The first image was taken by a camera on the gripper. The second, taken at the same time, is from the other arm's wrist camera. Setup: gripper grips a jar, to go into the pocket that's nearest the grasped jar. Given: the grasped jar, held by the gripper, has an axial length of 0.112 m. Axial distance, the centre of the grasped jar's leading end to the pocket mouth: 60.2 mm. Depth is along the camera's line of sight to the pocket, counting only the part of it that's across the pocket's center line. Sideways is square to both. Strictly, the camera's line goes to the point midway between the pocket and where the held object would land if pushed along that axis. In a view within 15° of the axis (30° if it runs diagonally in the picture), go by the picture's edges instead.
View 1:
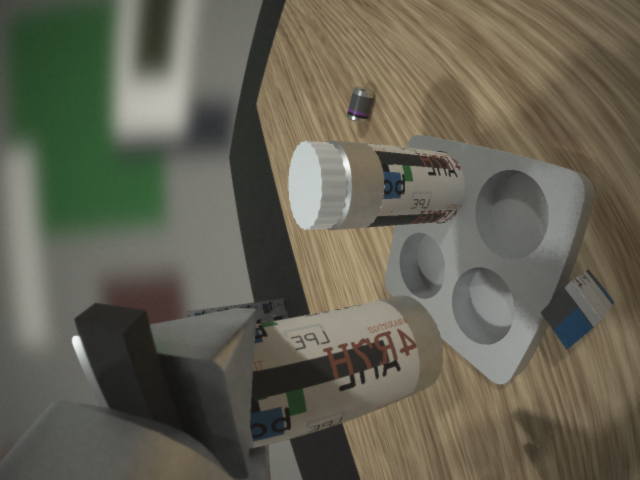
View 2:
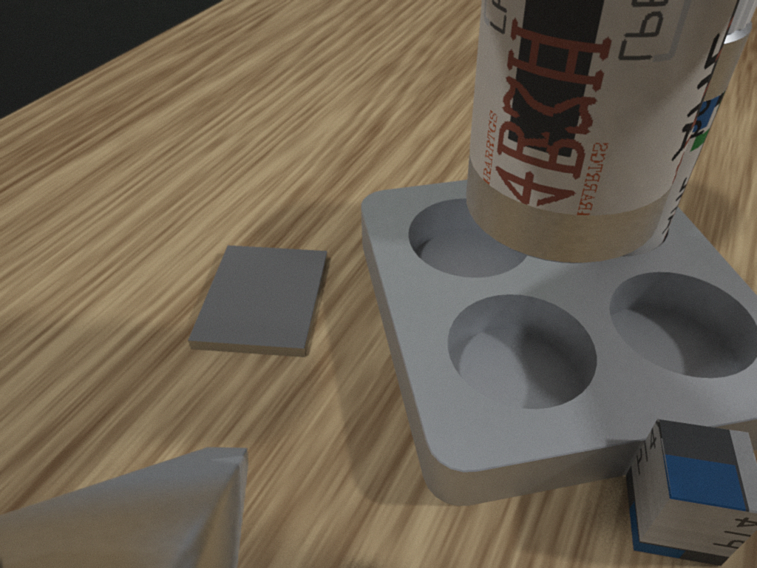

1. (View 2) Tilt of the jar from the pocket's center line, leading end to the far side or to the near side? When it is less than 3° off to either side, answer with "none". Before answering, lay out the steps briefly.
If it were straight, the jar would be seen about 54° from end-on
It's seen about 55° from end-on
Its rear end leans 55 - 54 = 1° to the far side, so its leading end points to the near side
So: none
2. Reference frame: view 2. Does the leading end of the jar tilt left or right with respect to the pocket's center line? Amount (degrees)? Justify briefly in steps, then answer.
Leading end at (558, 207)
30 mm back along its center line: (582, 94)
If it were straight, that would be at (586, 95)
The difference has a component of 3.5 px left
At about 4.82 px/mm, that's 3.5 / 4.82 = 0.7 mm
Its rear end leans asin(0.7 / 30) = 1° that way, so its leading end points right
So: Right, 1°
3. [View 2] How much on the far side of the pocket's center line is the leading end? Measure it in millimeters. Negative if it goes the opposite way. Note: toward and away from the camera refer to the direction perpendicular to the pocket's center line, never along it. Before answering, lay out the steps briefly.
View 2: leading end at (558, 207), pocket at (521, 346)
View 1: leading end at (411, 342), pocket at (480, 306)
Let g be the gap along the axis, d the offset away from view 2's camera, and s the offset to the right in view 2
s ≈ 1.0 mm
In view 2 it looks 36.0 mm out along the axis: 0.66 g + 0.75 d = 36.0
In view 1 it looks 4.3 mm across the axis (down is positive): -0.98 d - 0.2 s = 4.3
Solving: g = 59.8 mm, d = -4.6 mm
So: -4.6
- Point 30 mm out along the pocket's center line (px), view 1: (448, 319)
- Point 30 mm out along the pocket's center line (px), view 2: (536, 280)
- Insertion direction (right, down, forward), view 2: [0.01, 0.71, 0.70]
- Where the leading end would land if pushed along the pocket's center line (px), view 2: (521, 358)
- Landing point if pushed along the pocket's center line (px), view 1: (485, 312)
